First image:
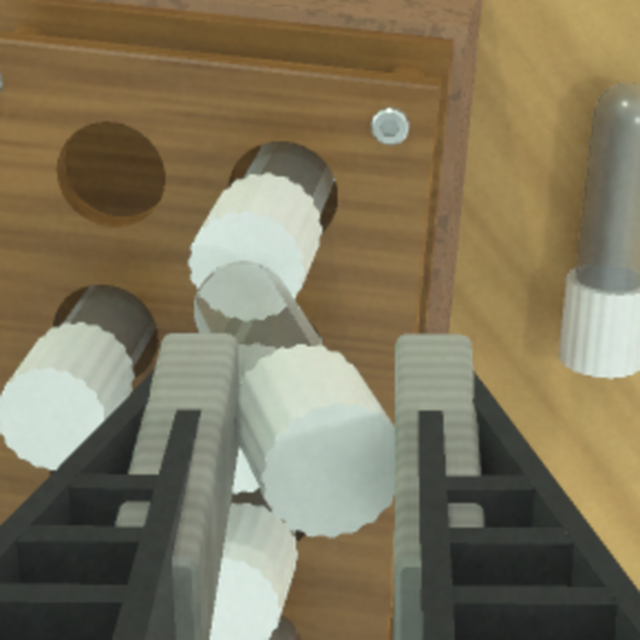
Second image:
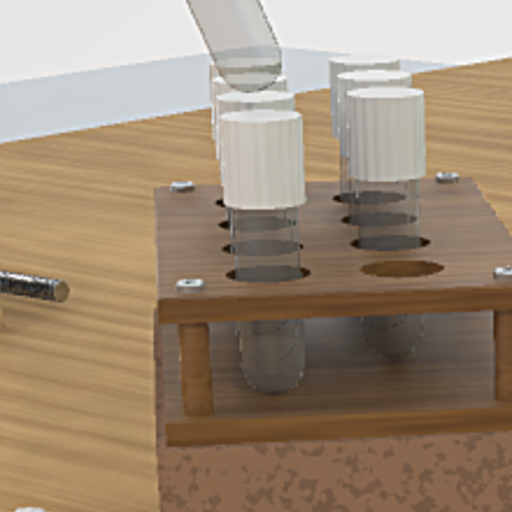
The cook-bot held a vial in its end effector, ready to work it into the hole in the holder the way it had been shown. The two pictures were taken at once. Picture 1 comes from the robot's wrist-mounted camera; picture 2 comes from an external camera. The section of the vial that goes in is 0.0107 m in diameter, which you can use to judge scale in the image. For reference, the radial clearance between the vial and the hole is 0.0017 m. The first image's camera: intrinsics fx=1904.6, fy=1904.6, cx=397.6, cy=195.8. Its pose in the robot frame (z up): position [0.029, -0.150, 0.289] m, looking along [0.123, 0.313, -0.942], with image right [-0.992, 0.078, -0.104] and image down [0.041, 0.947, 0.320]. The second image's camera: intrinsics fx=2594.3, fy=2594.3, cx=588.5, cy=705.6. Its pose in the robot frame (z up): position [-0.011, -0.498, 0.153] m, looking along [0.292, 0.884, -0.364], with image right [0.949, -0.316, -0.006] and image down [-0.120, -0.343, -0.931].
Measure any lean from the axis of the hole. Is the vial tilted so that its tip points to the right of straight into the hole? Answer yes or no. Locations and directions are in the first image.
no
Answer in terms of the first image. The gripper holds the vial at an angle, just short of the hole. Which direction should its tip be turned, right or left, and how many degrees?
Right, 22 degrees
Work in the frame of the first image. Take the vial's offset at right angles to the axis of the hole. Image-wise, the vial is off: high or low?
Low
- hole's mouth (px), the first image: (110, 174)
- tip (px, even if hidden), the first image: (233, 292)
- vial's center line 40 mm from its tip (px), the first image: (318, 442)
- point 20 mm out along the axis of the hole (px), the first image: (69, 227)
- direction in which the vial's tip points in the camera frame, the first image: [-0.28, -0.30, 0.91]
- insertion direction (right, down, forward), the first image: [0.10, -0.32, 0.94]
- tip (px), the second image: (262, 89)
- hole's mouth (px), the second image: (401, 268)
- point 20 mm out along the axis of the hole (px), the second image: (397, 147)
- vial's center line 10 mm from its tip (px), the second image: (236, 31)
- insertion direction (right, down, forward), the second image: [0.01, 0.93, 0.36]
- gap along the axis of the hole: 29.8 mm
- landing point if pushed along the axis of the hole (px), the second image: (272, 271)
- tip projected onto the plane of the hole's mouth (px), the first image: (276, 206)
